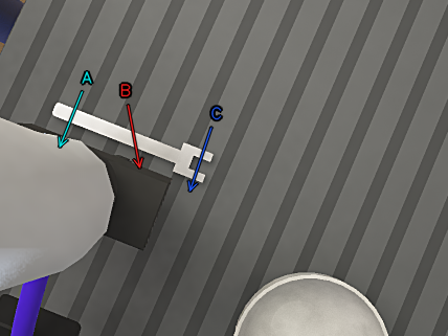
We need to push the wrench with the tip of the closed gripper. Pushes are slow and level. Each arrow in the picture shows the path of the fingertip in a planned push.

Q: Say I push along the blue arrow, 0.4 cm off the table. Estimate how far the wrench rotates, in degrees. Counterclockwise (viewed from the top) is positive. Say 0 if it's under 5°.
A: -30

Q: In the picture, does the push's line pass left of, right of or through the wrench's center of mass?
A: Right of it

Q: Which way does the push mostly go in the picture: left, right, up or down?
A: down

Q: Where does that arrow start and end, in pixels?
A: From (211, 127) to (190, 190)
